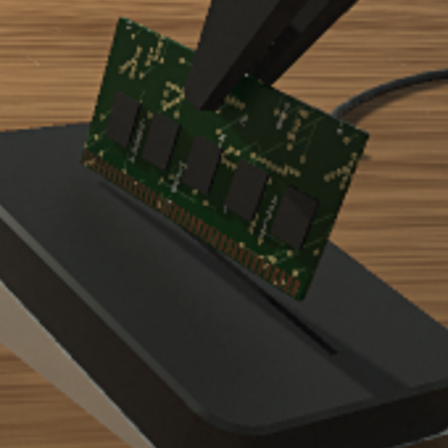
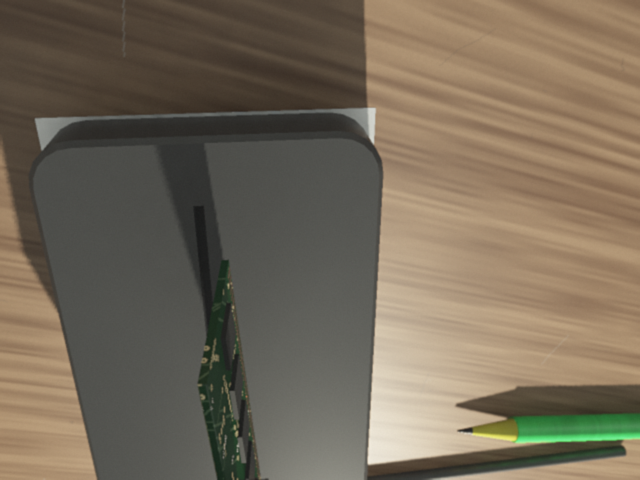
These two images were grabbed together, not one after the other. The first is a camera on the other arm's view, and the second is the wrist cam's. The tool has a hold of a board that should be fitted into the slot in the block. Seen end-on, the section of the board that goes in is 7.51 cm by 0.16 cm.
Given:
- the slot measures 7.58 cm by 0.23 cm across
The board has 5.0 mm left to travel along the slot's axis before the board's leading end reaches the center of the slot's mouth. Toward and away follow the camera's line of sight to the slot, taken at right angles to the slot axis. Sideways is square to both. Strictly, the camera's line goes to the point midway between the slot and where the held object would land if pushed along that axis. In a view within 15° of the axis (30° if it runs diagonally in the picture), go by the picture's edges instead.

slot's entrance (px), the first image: [222, 259]
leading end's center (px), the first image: [181, 225]
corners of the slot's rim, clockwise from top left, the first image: [127, 182], [134, 181], [336, 350], [328, 352]
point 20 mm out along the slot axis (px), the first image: [249, 181]
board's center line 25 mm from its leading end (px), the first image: [215, 120]
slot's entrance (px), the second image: [212, 346]
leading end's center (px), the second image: [244, 385]
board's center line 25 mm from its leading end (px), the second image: [234, 472]
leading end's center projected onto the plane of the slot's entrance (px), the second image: [243, 371]
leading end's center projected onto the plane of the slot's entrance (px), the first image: [175, 244]
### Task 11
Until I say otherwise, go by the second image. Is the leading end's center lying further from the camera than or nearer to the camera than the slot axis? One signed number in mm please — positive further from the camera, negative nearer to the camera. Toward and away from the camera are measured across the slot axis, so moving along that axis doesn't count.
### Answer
7.9
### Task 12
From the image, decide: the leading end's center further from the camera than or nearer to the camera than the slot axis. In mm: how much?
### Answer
further, 7.9 mm
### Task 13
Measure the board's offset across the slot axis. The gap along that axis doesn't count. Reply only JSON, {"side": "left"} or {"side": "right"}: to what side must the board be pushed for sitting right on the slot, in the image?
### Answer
{"side": "left"}
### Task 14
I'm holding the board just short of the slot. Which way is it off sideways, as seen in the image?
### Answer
Right.
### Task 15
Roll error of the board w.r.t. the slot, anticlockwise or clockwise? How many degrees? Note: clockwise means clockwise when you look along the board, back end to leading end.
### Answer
anticlockwise, 3°
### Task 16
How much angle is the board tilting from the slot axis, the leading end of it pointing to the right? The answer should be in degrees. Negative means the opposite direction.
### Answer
5
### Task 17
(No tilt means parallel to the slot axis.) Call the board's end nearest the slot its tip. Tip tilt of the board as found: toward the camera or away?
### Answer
As found, the tip is tilted 6° toward the camera.
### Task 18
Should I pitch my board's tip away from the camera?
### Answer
Yes.
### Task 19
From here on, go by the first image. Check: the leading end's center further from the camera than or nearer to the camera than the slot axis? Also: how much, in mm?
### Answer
further, 0.6 mm
